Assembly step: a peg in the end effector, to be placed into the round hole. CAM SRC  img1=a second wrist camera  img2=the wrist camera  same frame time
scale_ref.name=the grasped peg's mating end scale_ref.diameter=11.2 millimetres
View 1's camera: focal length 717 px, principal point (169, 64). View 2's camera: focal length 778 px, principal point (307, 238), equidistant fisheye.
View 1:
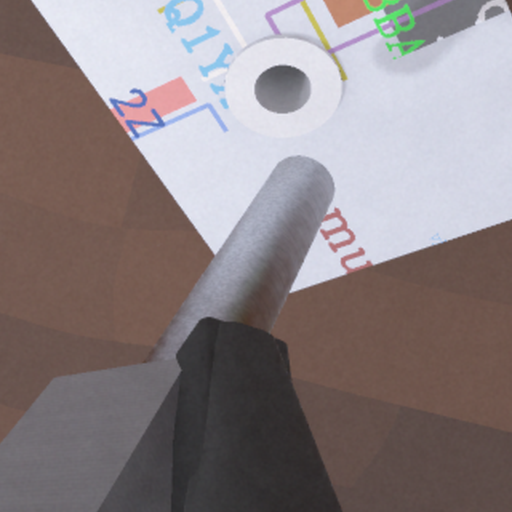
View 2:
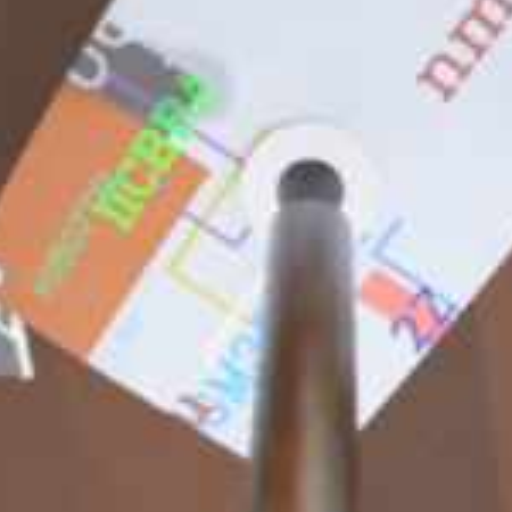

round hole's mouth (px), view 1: (282, 89)
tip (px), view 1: (302, 185)
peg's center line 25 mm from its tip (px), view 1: (258, 262)
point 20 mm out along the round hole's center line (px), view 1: (285, 145)
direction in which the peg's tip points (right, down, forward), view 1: [0.41, -0.30, 0.86]
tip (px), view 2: (310, 233)
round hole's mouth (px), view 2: (310, 192)
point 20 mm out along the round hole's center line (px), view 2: (310, 230)
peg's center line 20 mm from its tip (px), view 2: (307, 345)
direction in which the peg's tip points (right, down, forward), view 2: [0.02, -0.64, 0.77]
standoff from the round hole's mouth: 30 mm
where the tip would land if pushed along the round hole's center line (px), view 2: (310, 175)
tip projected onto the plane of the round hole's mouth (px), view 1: (294, 95)

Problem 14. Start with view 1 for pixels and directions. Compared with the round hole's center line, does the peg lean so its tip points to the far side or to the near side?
far side

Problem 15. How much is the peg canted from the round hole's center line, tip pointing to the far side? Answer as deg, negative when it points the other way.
12

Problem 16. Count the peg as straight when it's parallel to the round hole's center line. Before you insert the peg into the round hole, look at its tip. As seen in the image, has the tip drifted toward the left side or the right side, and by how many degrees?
The right side, 17 degrees

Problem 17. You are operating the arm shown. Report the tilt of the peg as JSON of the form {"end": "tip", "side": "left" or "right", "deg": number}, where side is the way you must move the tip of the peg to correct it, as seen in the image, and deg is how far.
{"end": "tip", "side": "left", "deg": 17}

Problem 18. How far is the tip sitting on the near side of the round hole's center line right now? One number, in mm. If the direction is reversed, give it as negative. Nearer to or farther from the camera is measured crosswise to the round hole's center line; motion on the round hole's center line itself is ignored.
-2

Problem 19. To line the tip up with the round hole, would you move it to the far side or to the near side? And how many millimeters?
2 mm to the near side
